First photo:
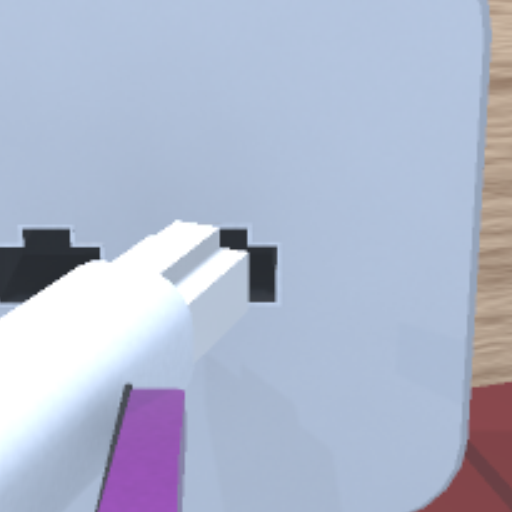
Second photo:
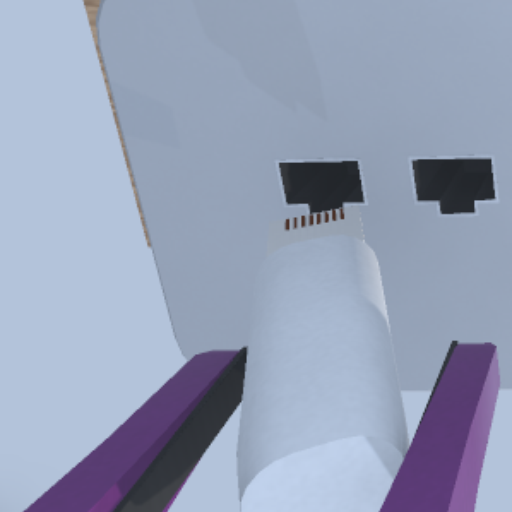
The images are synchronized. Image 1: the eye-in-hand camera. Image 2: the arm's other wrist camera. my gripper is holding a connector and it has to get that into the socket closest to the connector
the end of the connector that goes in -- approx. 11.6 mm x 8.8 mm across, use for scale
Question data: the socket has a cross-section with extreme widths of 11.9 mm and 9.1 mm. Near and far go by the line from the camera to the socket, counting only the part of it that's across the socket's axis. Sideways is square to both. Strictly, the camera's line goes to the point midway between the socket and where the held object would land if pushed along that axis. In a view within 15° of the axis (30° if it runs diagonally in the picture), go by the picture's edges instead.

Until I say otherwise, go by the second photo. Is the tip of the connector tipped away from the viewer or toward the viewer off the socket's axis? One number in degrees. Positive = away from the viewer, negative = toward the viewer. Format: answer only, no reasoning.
18
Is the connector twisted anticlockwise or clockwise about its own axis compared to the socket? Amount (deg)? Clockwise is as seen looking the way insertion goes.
0°
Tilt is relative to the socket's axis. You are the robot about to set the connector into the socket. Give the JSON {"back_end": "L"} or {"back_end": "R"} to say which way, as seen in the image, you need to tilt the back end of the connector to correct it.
{"back_end": "L"}
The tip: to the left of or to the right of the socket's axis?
right
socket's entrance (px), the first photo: [224, 274]
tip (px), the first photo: [199, 272]
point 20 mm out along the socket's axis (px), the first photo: [220, 354]
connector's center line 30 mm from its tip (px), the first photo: [40, 403]
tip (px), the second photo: [318, 233]
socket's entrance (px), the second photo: [322, 182]
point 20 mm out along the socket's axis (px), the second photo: [256, 251]
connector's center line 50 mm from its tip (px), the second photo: [328, 485]
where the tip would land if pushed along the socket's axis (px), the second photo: [342, 205]
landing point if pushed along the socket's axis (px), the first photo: [202, 242]
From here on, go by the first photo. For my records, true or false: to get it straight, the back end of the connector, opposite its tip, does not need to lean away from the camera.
True
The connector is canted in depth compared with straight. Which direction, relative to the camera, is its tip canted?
Toward the camera
